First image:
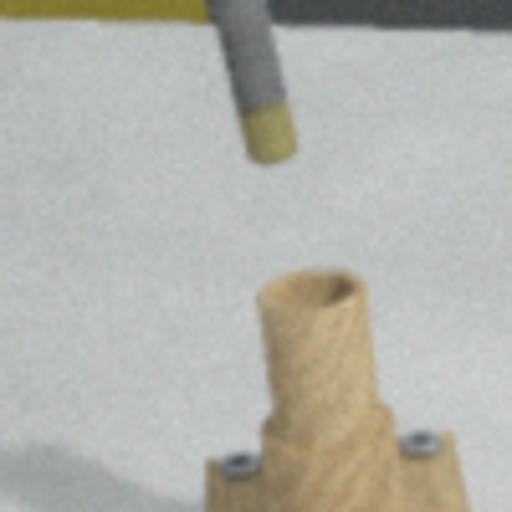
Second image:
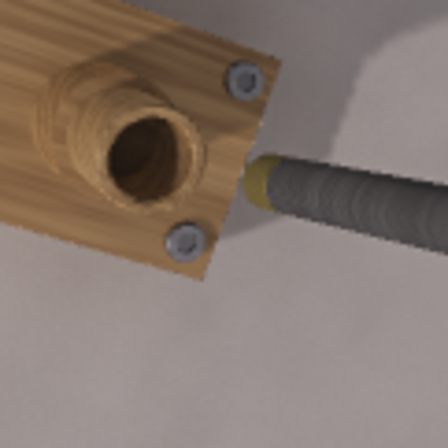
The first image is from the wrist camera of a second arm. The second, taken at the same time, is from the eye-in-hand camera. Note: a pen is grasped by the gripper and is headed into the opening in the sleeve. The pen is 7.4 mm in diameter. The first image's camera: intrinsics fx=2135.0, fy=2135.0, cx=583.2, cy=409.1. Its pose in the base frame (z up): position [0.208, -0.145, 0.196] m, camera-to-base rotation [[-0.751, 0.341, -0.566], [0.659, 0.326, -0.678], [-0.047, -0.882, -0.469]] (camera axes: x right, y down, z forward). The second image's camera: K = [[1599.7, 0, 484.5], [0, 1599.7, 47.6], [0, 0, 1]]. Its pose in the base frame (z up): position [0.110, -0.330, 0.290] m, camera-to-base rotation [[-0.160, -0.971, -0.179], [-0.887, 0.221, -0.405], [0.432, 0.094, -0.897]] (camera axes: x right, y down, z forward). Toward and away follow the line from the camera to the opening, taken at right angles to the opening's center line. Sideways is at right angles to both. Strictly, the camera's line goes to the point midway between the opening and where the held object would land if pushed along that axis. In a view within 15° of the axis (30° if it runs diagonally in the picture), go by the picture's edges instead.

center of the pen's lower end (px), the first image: [274, 158]
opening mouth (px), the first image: [311, 289]
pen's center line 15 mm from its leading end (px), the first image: [250, 55]
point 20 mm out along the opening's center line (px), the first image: [296, 153]
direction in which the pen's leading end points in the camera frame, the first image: [0.16, 0.90, 0.41]
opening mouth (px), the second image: [152, 159]
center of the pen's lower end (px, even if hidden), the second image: [265, 180]
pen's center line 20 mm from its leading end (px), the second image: [332, 195]
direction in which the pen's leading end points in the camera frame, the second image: [-0.53, -0.02, 0.85]
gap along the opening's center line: 15.5 mm
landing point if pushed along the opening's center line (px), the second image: [231, 162]
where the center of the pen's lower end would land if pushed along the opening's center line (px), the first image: [287, 260]
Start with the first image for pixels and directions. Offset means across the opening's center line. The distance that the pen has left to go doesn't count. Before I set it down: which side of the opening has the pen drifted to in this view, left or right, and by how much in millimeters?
Left, 3.0 millimeters
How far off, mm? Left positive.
3.0 mm
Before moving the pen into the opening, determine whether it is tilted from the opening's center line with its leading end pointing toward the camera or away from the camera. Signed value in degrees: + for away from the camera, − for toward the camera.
-4
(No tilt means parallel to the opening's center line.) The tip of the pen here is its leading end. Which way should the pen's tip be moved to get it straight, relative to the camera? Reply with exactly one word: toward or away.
away
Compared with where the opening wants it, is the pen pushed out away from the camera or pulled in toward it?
Pushed out
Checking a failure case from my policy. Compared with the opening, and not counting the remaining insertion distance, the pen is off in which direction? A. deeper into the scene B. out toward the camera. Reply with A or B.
A
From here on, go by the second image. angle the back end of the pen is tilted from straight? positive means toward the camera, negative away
-3°
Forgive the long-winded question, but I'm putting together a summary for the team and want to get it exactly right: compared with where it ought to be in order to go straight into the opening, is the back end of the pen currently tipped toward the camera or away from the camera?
Away
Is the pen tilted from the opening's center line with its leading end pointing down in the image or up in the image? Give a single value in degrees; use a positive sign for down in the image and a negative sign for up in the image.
7
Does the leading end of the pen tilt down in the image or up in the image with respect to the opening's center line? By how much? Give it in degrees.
7° down
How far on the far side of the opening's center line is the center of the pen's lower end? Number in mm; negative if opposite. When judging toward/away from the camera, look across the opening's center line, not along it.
10.1
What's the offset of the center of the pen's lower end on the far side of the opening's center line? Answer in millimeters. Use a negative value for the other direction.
10.1
